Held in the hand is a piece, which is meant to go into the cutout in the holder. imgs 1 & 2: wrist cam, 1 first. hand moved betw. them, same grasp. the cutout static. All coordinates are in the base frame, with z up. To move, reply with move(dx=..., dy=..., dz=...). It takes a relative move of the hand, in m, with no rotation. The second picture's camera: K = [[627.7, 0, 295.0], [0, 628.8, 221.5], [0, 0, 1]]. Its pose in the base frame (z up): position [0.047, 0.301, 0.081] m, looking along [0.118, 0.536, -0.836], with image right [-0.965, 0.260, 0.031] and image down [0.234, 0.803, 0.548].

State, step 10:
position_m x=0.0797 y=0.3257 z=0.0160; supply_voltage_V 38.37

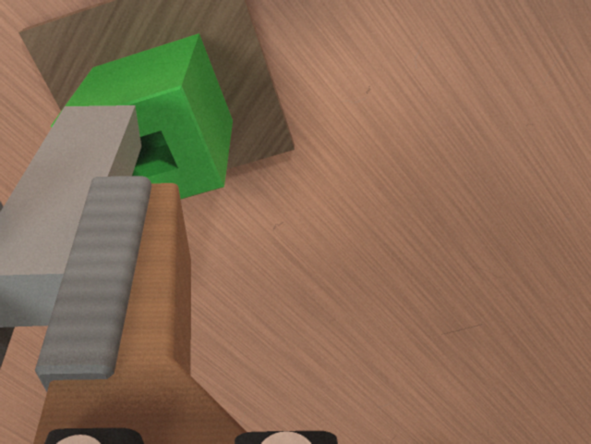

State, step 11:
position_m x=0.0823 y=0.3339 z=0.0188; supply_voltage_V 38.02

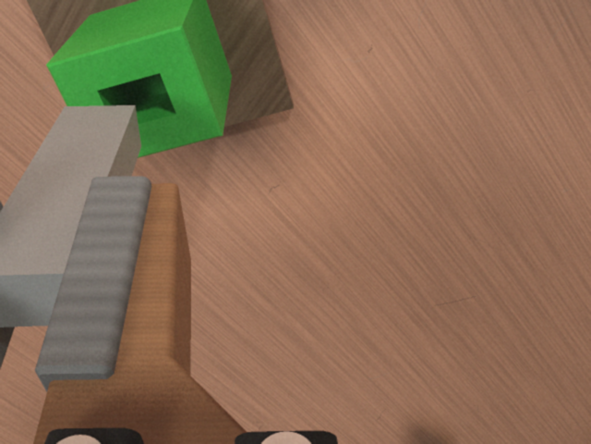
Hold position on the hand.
move(dx=0.0000, dy=0.0000, dz=0.0000)

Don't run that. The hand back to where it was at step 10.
move(dx=-0.0026, dy=-0.0082, dz=-0.0028)

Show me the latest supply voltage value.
38.02 V
